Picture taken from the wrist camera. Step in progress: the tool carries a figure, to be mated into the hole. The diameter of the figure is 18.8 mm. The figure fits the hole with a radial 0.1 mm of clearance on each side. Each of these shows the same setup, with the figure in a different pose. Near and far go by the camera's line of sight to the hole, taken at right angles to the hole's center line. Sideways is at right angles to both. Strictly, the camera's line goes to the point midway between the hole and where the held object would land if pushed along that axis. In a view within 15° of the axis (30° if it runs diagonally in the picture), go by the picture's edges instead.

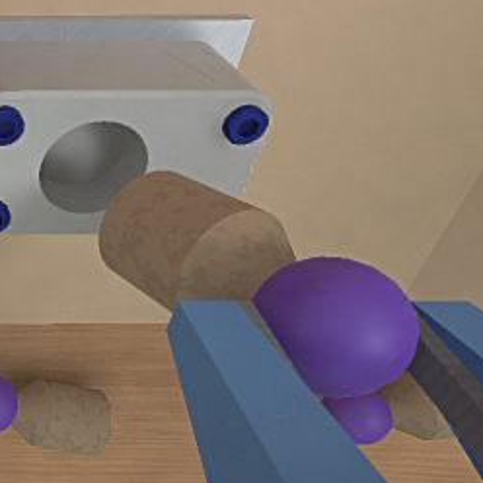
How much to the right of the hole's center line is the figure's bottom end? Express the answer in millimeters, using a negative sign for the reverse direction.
3.4

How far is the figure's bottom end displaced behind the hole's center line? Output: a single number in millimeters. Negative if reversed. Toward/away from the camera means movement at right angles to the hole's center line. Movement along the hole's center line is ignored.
5.5

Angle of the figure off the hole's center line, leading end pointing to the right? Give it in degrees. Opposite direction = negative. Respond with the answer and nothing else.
-22
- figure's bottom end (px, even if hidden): [146, 224]

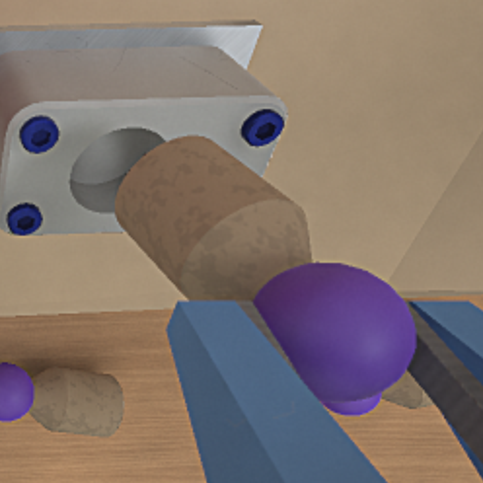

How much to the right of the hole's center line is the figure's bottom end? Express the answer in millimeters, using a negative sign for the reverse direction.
5.1

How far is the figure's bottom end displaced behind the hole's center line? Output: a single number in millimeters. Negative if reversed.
-6.4

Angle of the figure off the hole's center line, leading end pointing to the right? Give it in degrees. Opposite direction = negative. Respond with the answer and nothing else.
-9
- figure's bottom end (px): [167, 186]

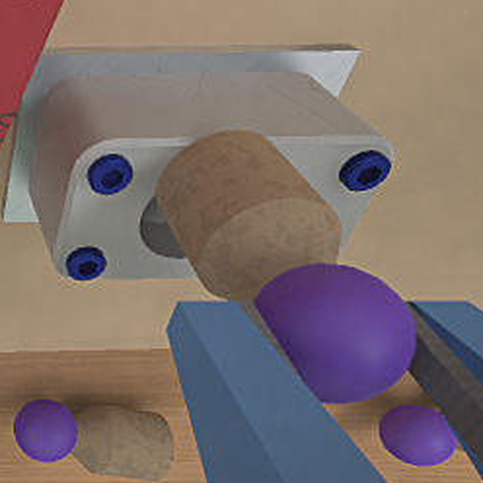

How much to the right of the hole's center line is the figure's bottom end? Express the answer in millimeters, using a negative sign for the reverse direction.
5.3

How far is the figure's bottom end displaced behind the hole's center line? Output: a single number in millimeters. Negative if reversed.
-5.2

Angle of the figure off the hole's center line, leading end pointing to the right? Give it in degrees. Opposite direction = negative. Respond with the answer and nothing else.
0
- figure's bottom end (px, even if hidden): [215, 180]

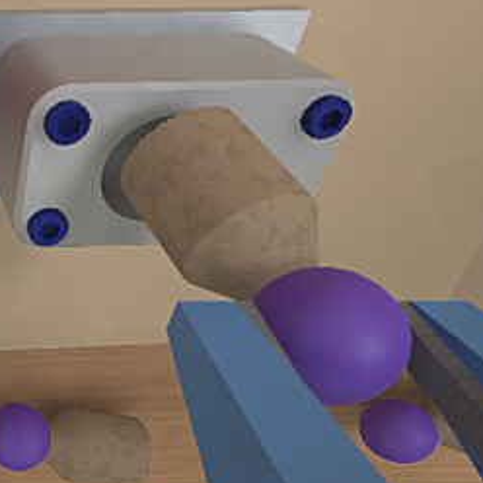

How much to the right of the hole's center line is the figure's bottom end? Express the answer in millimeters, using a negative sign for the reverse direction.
3.5

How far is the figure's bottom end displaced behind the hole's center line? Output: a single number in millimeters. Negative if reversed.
-3.0
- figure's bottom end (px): [176, 153]

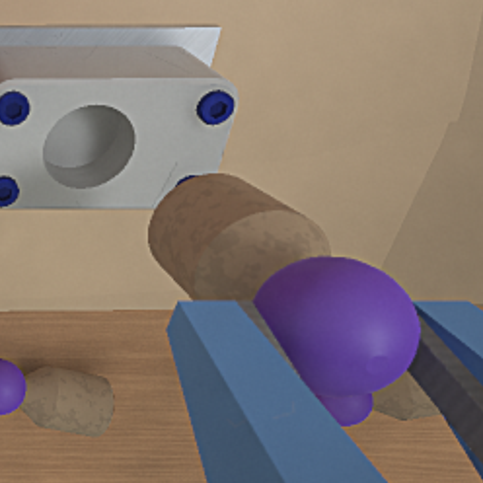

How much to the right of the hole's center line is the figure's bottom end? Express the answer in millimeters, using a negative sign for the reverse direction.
8.0

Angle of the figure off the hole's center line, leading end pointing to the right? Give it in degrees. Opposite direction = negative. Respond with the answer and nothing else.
-6
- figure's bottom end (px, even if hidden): [203, 226]

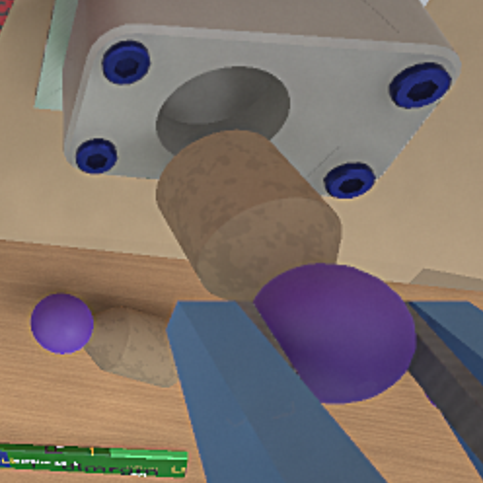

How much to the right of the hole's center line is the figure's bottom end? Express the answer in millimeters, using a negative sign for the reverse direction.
-2.9

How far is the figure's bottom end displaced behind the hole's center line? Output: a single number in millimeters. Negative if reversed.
6.6

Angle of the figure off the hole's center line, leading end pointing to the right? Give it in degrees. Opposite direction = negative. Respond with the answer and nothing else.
-14
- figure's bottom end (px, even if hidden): [215, 180]

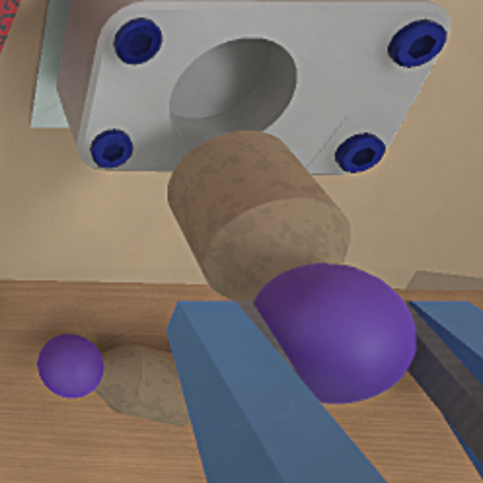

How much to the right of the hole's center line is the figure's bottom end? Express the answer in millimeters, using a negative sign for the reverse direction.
-7.4

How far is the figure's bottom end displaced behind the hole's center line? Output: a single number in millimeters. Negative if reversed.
7.7

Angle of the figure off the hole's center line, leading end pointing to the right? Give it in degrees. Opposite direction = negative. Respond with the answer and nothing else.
0
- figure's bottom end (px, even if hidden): [227, 180]

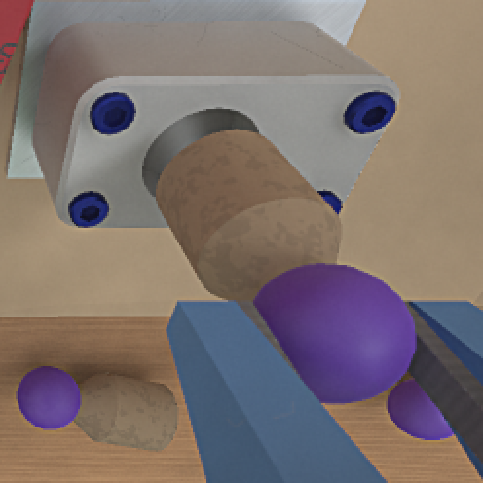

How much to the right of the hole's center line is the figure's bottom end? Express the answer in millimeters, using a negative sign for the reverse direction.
0.0

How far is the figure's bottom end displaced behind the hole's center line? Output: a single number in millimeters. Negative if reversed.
0.0

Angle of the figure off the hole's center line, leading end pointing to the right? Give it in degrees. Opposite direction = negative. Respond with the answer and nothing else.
0
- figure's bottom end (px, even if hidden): [215, 180]
